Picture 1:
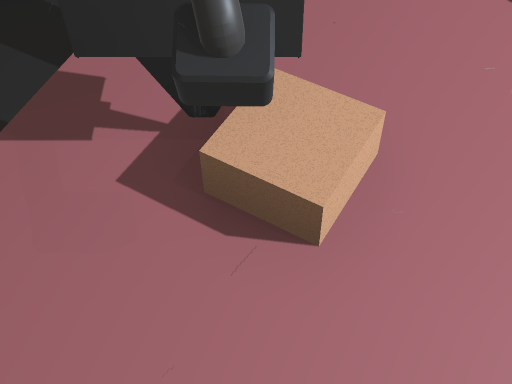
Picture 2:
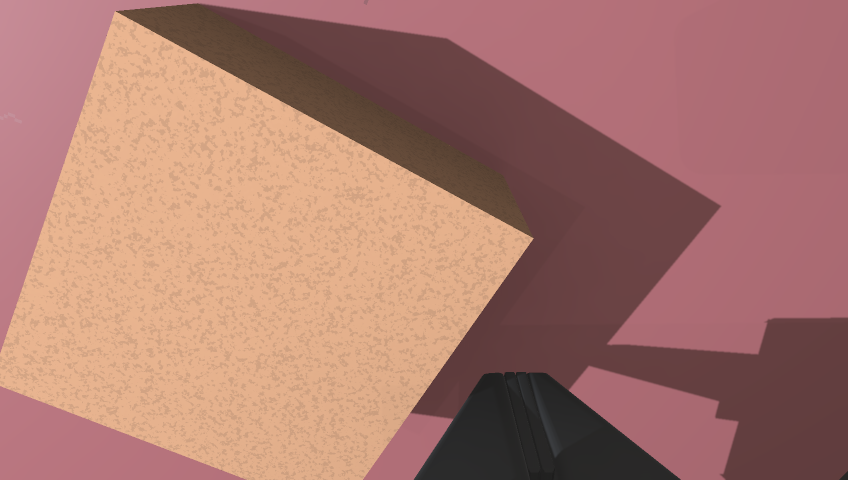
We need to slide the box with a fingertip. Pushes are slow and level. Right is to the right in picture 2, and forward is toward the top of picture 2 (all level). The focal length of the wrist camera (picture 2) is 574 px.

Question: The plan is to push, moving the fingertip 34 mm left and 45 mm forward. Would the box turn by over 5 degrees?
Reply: Yes.
